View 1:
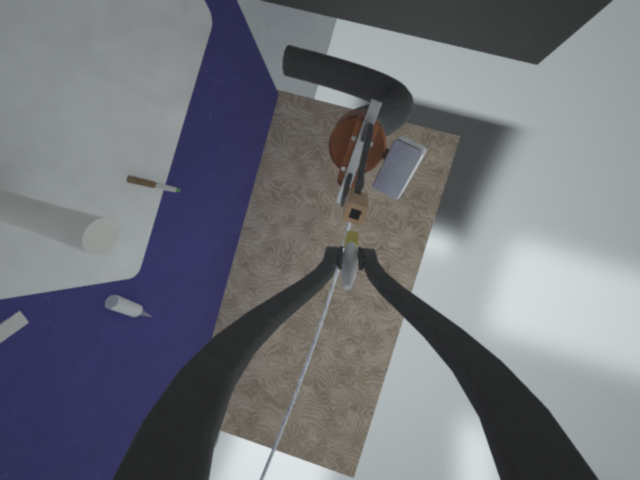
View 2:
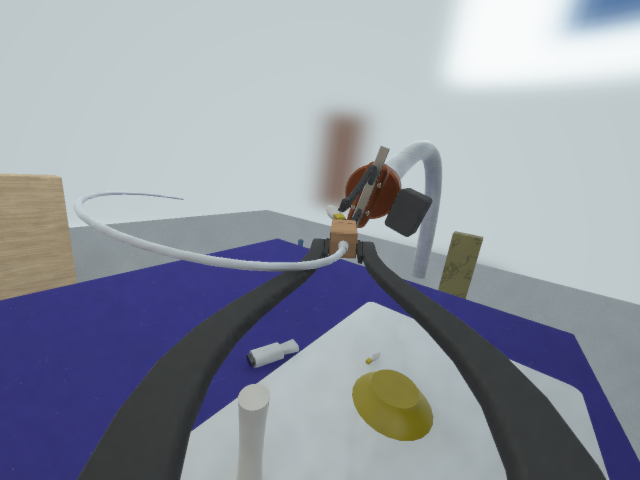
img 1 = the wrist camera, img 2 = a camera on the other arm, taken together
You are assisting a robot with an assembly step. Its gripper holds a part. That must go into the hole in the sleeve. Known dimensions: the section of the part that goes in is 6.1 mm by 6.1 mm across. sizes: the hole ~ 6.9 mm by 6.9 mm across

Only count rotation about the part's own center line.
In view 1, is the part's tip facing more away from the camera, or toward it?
Away
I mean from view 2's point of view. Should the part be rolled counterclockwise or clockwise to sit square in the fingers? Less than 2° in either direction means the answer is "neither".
Clockwise
